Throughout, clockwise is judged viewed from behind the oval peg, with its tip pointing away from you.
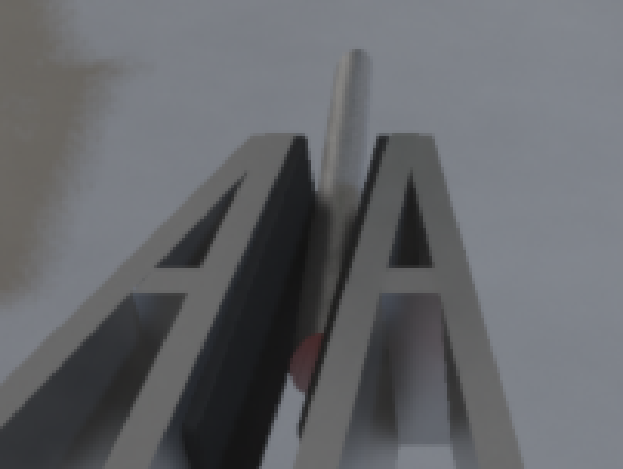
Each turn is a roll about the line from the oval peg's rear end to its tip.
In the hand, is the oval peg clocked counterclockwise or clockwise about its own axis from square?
Clockwise
